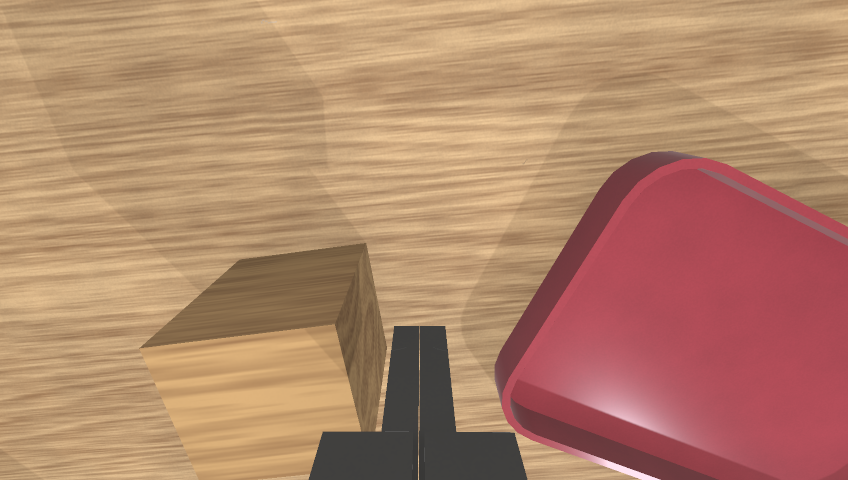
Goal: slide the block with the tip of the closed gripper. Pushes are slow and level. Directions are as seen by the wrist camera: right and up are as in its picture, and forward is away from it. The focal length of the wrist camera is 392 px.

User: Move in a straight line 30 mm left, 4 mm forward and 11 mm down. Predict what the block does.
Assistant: It slides, and turns clockwise by about 10° (seen from above).

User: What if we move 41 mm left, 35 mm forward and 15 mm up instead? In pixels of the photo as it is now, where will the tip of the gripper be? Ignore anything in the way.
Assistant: (315, 292)

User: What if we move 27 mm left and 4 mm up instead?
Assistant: (328, 343)

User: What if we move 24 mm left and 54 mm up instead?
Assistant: (339, 176)

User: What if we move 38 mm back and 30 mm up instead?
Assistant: (417, 264)

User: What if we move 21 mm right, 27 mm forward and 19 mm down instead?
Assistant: (477, 386)

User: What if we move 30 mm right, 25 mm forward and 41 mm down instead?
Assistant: (503, 449)
